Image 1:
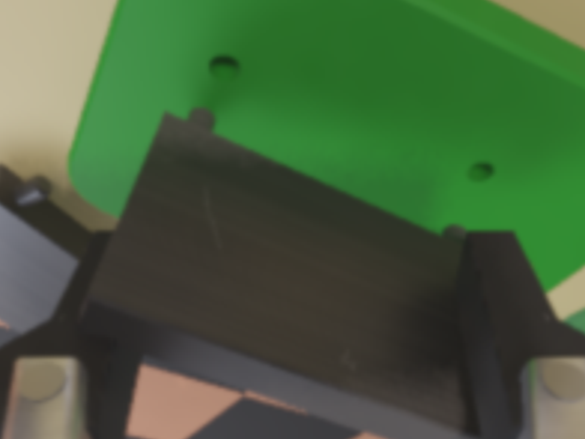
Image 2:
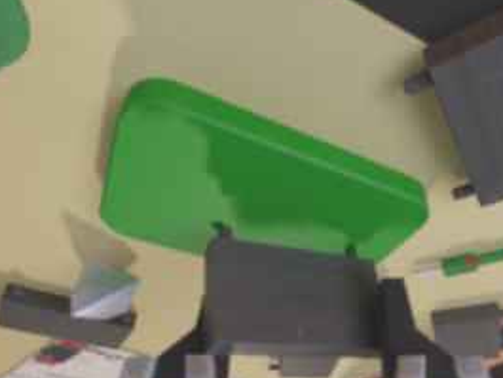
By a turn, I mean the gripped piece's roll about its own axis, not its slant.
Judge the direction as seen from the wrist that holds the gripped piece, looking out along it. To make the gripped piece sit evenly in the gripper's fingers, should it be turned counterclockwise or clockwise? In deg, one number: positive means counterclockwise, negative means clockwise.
25
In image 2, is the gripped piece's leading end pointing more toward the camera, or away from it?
Away
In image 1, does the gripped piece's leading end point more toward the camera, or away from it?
Away
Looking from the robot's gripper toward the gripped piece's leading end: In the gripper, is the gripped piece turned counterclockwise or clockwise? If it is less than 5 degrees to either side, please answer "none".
Clockwise
